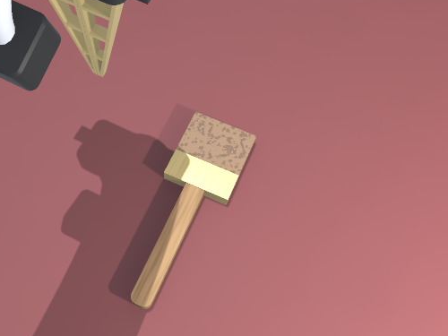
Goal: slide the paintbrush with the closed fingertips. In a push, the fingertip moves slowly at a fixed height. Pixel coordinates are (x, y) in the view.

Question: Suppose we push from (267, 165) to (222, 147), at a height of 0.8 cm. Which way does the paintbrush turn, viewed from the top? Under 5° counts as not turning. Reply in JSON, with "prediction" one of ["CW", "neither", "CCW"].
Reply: {"prediction": "CCW"}
